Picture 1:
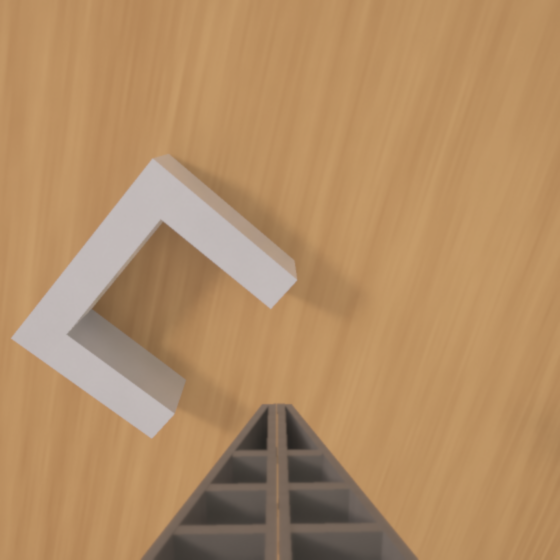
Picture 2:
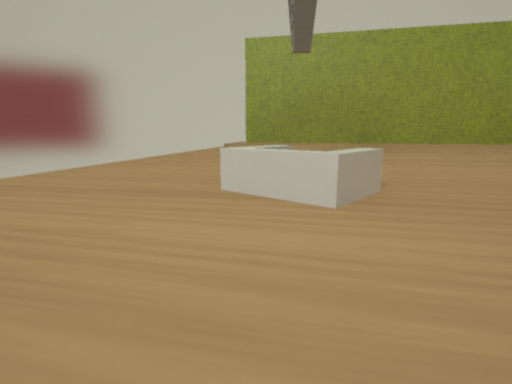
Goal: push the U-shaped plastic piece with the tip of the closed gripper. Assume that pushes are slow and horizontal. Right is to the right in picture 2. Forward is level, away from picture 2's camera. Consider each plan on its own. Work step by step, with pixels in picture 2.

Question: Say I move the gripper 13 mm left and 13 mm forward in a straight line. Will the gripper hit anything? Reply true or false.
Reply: Path of the gripper's tip: [301, 52] to [282, 56]
Height above the table: 98 mm to 98 mm
Nothing is in the way.
Answer: false

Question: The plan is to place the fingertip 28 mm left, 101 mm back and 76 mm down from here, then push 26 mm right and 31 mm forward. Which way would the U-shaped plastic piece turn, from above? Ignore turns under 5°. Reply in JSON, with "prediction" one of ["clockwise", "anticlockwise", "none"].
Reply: Center of mass: [293, 170]
Path: [268, 167] to [310, 161]
Looking along the push, its line passes 18 mm right of the center of mass.
Pushing on the right turns it counterclockwise.
Answer: {"prediction": "anticlockwise"}

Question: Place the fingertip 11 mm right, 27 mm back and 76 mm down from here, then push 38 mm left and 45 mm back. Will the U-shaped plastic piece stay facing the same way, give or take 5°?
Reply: Center of mass: [293, 170]
Path: [319, 155] to [268, 161]
The line of the push goes through the center of mass.
That leaves almost no lever to turn it.
Answer: Yes.

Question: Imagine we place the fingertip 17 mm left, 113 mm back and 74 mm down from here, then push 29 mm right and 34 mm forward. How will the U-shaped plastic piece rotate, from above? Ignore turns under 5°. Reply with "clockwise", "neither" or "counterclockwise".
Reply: Center of mass: [293, 170]
Path: [294, 165] to [339, 159]
Looking along the push, its line passes 35 mm right of the center of mass.
Pushing on the right turns it counterclockwise.
Answer: counterclockwise

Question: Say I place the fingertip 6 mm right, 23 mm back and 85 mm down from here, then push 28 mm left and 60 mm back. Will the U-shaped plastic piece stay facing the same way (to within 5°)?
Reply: Center of mass: [293, 170]
Path: [310, 167] to [277, 179]
Looking along the push, its line passes 2 mm left of the center of mass.
That leaves almost no lever to turn it.
Answer: Yes
